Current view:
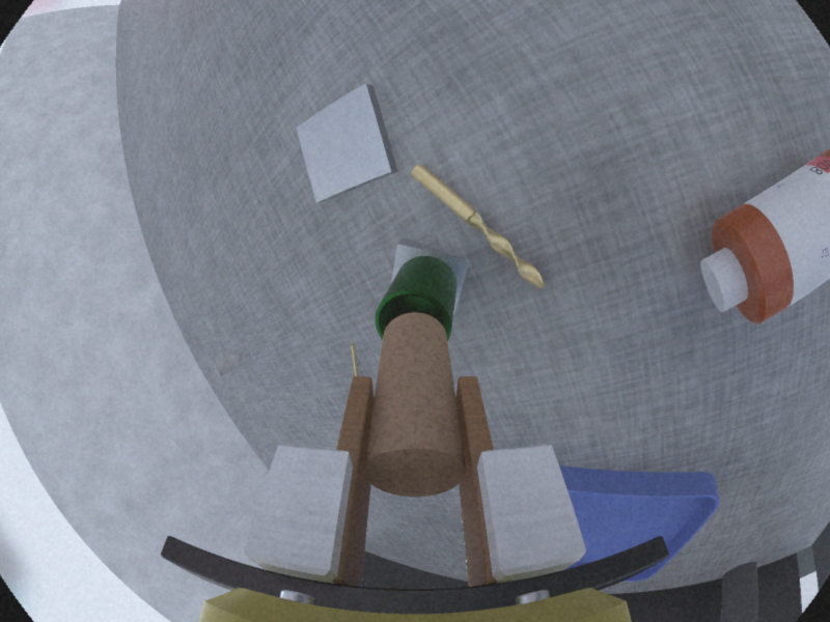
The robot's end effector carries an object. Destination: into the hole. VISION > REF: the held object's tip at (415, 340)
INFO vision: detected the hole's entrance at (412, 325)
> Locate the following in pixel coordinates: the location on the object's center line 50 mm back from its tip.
(415, 446)

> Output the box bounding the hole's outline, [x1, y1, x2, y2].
[382, 298, 442, 349]

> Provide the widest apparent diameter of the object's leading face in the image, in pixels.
63 px

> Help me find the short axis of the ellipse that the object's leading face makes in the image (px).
52 px

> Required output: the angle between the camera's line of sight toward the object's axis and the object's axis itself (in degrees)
35 degrees

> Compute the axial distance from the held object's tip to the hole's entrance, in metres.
0.0083 m

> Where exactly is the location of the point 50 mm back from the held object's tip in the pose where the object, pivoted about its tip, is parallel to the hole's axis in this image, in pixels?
(382, 445)

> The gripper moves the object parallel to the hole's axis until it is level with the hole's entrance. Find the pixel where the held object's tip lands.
(418, 328)

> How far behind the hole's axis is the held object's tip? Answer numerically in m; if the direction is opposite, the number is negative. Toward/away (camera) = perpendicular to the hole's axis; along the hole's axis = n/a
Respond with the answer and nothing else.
0.0006

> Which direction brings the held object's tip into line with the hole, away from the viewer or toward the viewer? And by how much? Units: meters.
Toward, 0.0006 m

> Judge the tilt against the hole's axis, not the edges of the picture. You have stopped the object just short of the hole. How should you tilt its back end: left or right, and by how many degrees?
Left, 9°

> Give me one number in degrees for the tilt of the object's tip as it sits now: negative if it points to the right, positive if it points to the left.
+9°

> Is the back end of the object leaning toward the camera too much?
Yes

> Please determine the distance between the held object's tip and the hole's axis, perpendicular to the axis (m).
0.0028 m
